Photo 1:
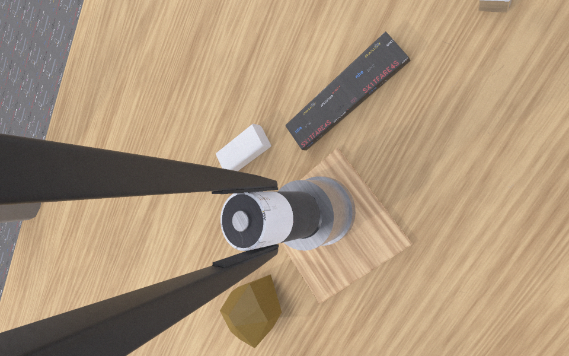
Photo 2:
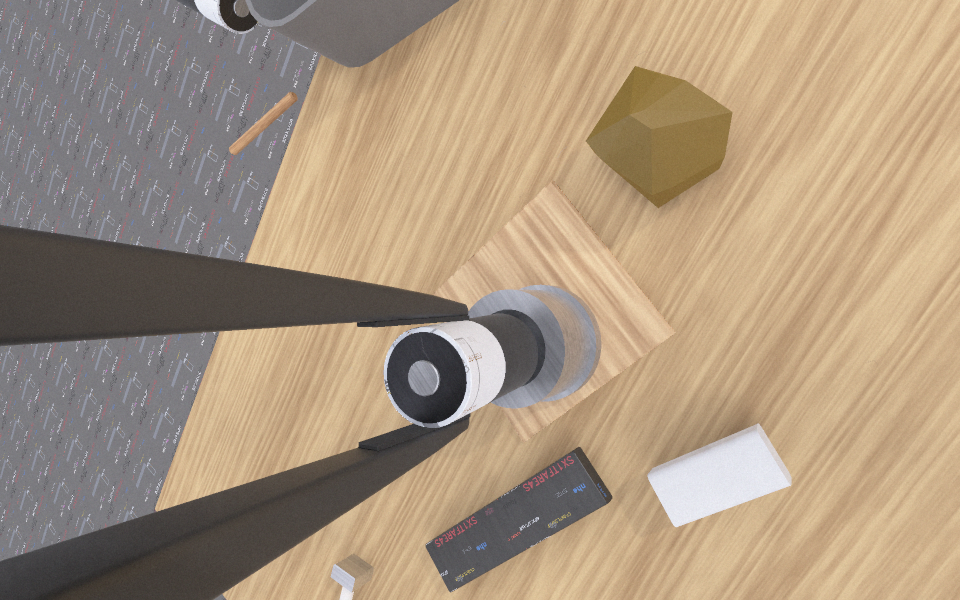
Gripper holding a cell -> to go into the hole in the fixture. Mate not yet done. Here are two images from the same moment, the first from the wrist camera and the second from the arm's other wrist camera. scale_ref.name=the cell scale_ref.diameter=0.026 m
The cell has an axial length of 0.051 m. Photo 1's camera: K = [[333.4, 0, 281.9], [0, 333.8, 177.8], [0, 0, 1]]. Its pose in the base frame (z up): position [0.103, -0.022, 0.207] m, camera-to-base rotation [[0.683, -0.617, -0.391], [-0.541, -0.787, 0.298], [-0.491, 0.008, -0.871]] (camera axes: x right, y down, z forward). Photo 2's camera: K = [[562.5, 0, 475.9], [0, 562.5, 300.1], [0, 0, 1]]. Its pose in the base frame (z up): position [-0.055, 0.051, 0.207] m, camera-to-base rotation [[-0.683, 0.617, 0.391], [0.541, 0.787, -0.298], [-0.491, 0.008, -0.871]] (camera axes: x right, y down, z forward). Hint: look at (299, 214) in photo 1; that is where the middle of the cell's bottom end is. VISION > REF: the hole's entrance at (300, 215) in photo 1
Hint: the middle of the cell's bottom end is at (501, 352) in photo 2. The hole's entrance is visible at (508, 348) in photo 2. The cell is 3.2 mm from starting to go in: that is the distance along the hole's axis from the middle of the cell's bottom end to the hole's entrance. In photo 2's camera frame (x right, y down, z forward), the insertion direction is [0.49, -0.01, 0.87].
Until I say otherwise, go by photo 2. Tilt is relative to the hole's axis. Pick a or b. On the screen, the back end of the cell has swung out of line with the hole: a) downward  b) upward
a
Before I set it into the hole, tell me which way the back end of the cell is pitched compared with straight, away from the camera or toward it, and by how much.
Toward the camera by 3°
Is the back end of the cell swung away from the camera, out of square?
No
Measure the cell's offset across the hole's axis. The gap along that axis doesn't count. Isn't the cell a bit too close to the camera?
No
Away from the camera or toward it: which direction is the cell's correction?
Toward the camera.
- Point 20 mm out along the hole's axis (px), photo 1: (283, 219)
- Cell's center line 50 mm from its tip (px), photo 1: (241, 221)
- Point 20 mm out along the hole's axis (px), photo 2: (480, 354)
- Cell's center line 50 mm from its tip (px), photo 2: (425, 377)
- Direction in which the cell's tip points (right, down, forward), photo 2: [0.43, -0.05, 0.90]
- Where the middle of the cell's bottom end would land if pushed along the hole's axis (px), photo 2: (506, 351)
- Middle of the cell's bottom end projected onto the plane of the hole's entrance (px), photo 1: (302, 213)
